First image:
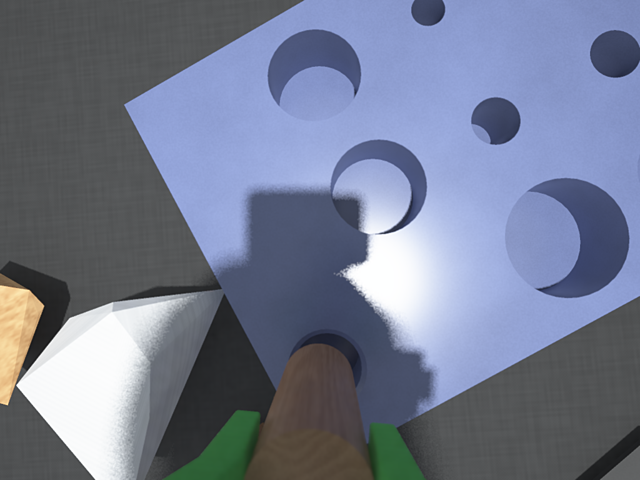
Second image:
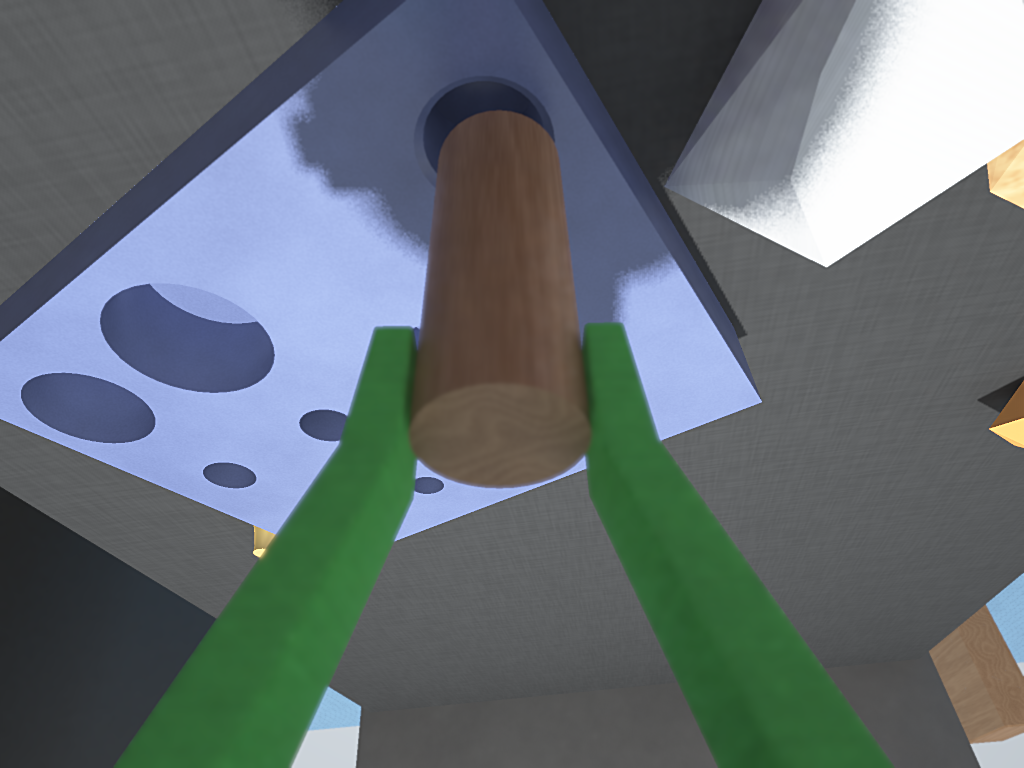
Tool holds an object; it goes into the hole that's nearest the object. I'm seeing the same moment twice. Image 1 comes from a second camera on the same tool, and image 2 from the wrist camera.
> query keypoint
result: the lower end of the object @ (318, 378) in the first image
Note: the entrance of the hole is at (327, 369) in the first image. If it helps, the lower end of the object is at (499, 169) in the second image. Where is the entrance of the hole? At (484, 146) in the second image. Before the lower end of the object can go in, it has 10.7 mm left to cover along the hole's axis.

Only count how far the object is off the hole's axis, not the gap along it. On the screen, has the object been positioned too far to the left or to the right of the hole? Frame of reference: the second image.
It has been positioned too far to the right.

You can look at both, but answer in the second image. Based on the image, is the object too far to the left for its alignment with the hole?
No

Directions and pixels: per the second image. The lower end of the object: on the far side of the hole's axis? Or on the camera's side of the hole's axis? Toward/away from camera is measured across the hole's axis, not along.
Camera's side

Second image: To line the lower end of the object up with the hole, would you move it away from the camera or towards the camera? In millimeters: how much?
1 mm away

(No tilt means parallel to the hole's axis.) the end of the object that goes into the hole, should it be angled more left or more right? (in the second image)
left

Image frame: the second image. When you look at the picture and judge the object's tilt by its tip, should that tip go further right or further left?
The tip should go further left.

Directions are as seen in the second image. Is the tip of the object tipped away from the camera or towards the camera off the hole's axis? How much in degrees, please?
1° away

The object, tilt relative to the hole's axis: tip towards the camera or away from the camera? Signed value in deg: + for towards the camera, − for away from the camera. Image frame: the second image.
-1
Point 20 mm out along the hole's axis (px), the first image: (325, 385)
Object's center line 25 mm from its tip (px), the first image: (316, 404)
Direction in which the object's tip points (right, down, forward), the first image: [0.02, 0.03, 1.00]
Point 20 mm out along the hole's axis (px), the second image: (487, 198)
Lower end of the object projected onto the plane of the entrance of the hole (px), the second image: (497, 143)
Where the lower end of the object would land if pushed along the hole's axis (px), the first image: (319, 370)

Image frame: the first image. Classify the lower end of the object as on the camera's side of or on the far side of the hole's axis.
Far side

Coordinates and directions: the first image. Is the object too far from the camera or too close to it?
Too far from the camera, by 1 mm.

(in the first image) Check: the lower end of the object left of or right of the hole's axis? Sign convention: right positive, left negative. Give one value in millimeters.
-3

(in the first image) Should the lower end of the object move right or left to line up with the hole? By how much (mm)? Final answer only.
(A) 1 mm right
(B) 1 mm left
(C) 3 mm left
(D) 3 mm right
D
